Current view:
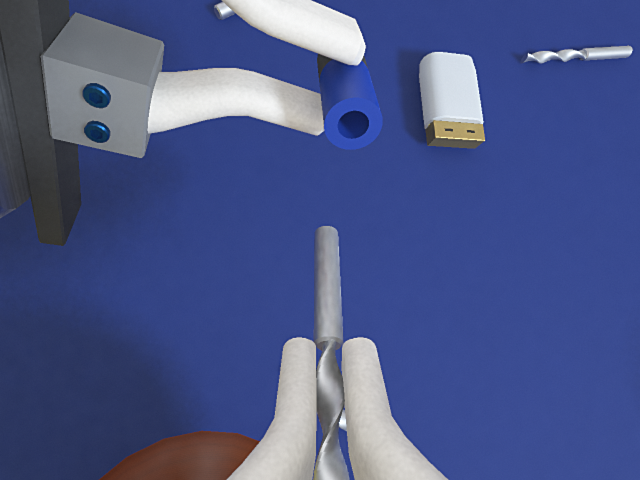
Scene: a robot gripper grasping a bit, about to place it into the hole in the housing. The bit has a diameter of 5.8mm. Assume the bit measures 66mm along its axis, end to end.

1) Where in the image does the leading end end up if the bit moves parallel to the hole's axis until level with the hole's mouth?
(325, 228)

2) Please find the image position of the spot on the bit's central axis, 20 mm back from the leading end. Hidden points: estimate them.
(327, 302)

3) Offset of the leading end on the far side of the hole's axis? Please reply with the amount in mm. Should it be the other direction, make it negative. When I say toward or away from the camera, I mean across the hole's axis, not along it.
28

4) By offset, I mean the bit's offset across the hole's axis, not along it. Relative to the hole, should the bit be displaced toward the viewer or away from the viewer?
Toward the viewer

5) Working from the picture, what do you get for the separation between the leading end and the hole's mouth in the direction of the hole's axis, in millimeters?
1

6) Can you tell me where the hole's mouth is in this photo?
(353, 125)

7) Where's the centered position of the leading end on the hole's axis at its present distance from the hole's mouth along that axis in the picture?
(354, 128)

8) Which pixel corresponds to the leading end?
(326, 232)

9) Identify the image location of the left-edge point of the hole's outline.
(337, 127)

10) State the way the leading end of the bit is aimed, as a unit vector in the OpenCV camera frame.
[-0.01, -0.75, 0.66]
